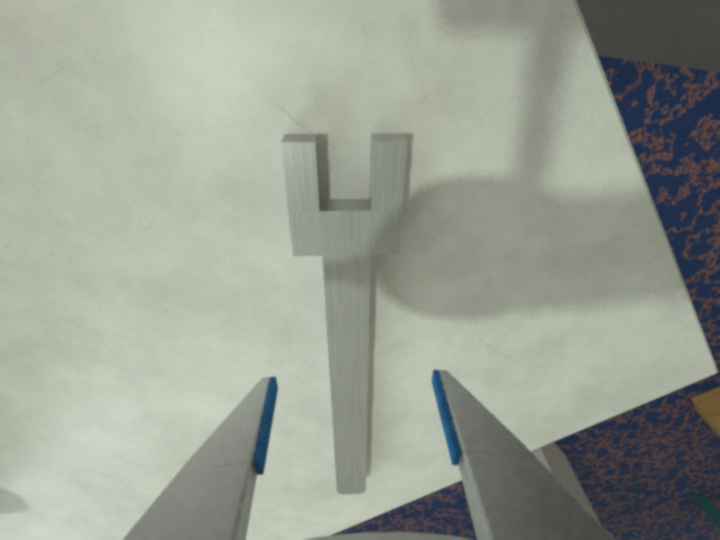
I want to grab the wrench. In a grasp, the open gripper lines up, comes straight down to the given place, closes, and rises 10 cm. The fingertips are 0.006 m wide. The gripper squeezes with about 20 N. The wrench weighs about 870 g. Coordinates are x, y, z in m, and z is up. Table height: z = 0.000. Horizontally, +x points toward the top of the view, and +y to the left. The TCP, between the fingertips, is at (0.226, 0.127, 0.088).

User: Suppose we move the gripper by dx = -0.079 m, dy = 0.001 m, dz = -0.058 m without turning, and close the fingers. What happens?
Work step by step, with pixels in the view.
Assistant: Open fingertips: (306, 393) and (397, 389)
Their height above the table: 0.029 m
Way in: clear.
Between the pads: nothing. They close 0.015 m short of it.
Answer: The fingers miss it, and close on air.
